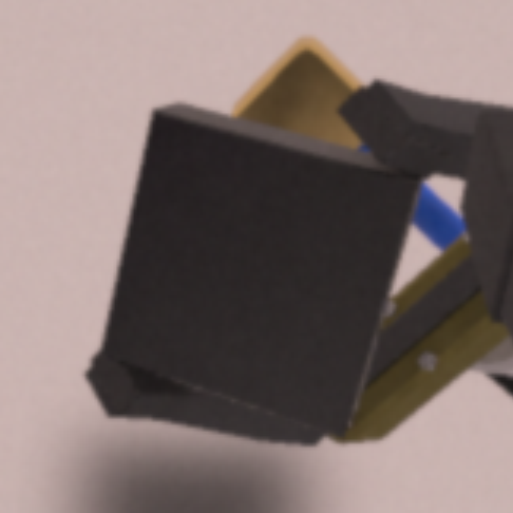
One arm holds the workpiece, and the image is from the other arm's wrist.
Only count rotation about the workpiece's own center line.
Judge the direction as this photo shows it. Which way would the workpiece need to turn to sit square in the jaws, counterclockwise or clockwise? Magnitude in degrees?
clockwise, 30°
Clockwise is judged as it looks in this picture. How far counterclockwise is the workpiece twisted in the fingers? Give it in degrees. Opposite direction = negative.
30
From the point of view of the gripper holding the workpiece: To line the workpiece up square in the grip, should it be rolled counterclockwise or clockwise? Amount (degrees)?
counterclockwise, 30°
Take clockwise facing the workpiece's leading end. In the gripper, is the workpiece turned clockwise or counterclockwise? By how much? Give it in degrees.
counterclockwise, 30°
